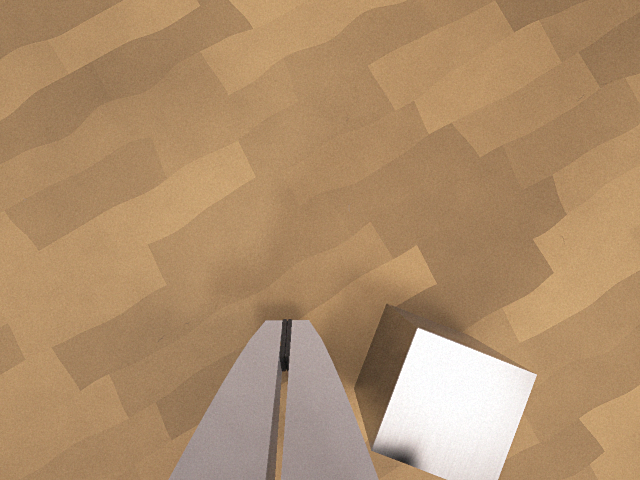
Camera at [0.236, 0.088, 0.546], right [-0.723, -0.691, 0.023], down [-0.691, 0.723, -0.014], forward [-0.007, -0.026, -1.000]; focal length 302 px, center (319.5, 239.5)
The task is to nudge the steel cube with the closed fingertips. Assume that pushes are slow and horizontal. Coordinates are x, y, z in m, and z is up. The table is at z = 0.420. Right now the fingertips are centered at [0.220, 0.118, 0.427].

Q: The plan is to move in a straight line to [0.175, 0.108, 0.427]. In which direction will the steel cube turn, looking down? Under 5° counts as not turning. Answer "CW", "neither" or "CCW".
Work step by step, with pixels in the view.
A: The push goes from [288, 326] to [389, 385].
In the view, it goes mostly right.
The center of mass is at [429, 382]. Projected to the push's height, it's at [418, 368].
The push's line passes below the center of mass.
Pushing right, below the center of mass, turns it counterclockwise.
Answer: CCW

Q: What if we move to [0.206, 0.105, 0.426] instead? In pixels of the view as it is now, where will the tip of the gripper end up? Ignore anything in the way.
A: [336, 327]
